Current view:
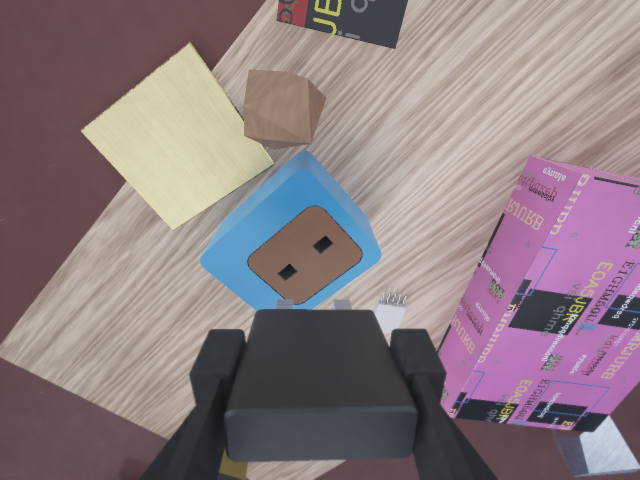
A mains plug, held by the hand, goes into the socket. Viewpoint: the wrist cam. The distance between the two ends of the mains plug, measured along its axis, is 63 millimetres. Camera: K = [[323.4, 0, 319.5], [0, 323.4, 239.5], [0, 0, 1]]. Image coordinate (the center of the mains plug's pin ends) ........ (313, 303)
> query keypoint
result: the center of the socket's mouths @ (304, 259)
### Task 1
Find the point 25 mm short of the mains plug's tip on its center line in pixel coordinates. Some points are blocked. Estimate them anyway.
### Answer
(315, 338)
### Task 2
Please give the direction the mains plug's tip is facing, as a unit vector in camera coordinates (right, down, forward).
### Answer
[-0.05, -0.26, 0.96]
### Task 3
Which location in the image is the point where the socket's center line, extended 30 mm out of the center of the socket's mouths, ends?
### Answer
(303, 298)
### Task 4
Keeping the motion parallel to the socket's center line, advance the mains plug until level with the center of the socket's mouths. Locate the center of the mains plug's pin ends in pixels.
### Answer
(312, 269)
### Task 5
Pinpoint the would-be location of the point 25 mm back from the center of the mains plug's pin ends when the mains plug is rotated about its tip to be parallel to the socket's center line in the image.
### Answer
(314, 350)
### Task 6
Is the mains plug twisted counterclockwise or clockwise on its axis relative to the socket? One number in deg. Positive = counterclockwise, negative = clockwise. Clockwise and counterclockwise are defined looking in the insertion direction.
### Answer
-43
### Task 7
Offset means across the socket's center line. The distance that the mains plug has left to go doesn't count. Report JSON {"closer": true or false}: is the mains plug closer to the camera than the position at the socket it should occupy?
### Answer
{"closer": false}
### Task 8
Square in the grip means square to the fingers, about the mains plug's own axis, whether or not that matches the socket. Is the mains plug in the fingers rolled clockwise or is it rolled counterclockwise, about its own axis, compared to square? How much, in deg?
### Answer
2 degrees clockwise
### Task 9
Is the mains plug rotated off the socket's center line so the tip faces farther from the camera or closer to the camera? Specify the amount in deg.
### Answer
11 degrees farther
